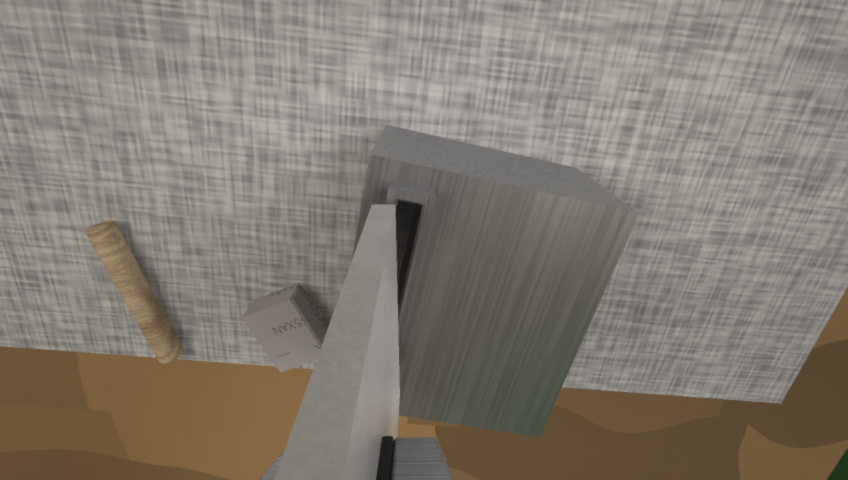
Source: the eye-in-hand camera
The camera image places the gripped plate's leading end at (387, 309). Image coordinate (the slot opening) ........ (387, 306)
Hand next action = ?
Turn the gripped plate 12 degrees clockwise, as seen from its tail end. Then slide it straight in.
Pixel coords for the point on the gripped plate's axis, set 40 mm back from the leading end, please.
(368, 438)
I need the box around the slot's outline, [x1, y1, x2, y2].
[359, 201, 422, 391]
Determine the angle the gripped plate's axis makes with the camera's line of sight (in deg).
34 degrees
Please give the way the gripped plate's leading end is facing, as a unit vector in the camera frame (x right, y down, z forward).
[-0.02, -0.38, 0.93]
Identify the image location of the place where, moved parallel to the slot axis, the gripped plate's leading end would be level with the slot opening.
(387, 306)
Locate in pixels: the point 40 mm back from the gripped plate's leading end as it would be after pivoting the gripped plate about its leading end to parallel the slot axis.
(368, 438)
